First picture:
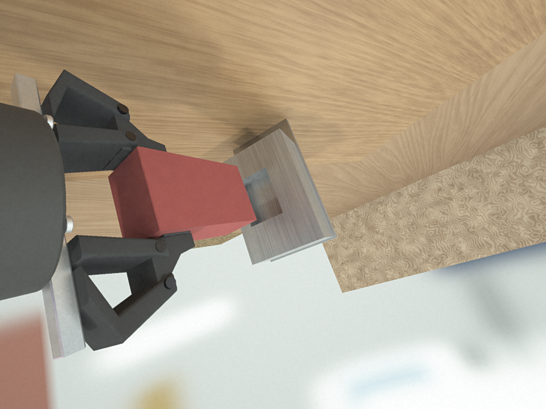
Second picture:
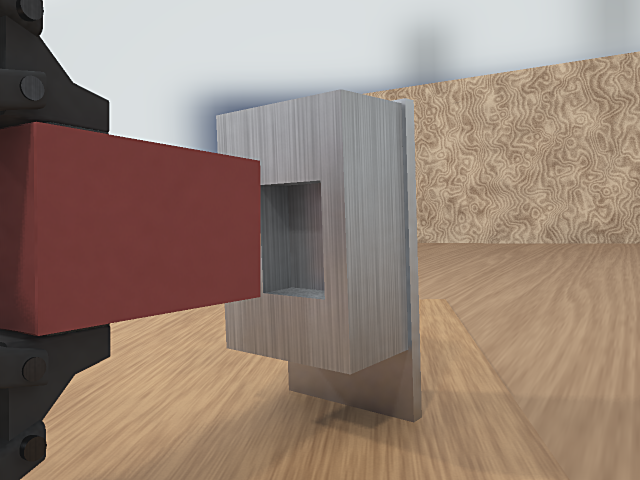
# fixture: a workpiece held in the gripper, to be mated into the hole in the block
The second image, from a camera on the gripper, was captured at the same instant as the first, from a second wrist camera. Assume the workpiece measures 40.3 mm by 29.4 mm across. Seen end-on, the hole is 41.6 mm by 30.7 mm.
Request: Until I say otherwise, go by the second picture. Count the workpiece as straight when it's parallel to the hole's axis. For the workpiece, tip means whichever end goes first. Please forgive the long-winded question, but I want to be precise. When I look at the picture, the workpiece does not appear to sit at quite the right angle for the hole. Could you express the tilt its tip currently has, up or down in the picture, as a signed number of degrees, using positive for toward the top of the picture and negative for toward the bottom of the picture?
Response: -2°

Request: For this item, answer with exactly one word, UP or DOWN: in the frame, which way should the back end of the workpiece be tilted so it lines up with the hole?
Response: DOWN

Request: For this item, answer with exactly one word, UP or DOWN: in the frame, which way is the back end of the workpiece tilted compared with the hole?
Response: UP

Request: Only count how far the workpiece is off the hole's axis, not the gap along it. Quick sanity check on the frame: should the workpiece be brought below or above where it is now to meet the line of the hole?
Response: Below

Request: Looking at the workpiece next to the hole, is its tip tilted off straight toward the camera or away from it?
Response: Its tip is tilted off away from the camera.

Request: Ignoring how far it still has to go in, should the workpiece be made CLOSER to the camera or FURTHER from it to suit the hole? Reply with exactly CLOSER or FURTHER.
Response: FURTHER
